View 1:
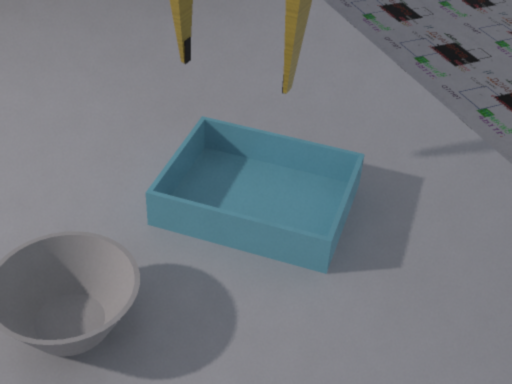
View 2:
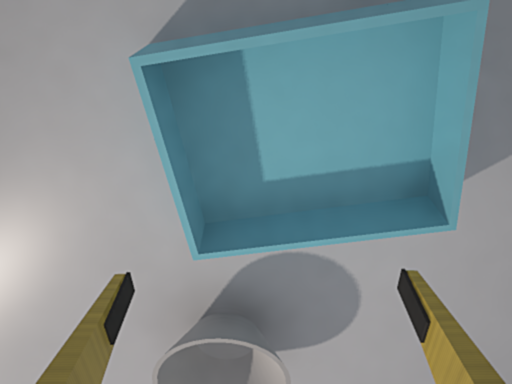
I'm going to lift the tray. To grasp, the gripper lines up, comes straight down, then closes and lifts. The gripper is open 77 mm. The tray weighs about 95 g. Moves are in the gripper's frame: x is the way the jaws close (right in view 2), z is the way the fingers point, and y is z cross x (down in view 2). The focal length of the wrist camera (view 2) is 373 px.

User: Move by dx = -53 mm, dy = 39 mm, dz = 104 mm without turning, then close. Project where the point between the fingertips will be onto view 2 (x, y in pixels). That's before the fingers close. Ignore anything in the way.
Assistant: (173, 203)

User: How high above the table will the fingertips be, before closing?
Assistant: 8 mm

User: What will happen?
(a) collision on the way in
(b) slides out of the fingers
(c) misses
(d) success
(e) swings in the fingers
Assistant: d
